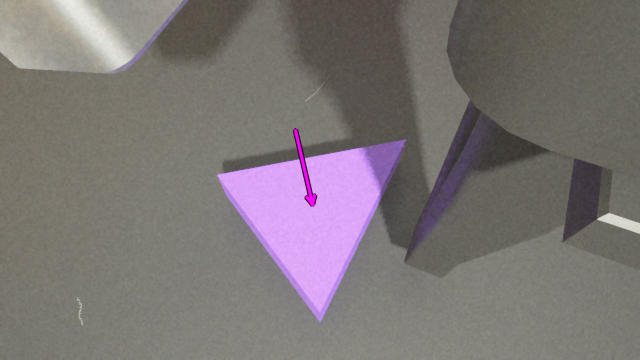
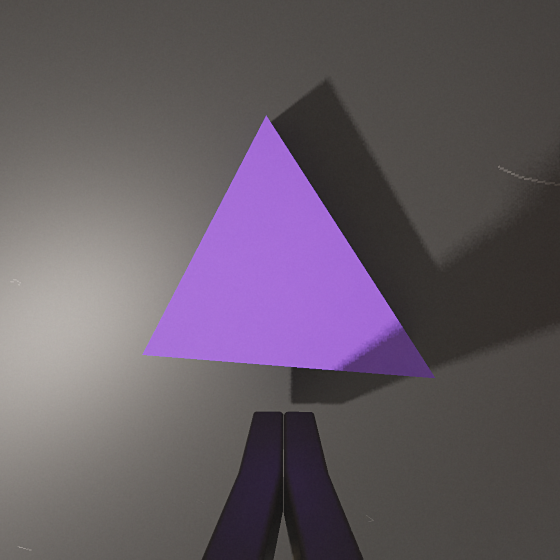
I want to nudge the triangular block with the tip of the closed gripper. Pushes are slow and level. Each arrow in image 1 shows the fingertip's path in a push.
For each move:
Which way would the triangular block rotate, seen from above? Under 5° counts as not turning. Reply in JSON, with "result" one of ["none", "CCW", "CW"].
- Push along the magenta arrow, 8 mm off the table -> {"result": "none"}
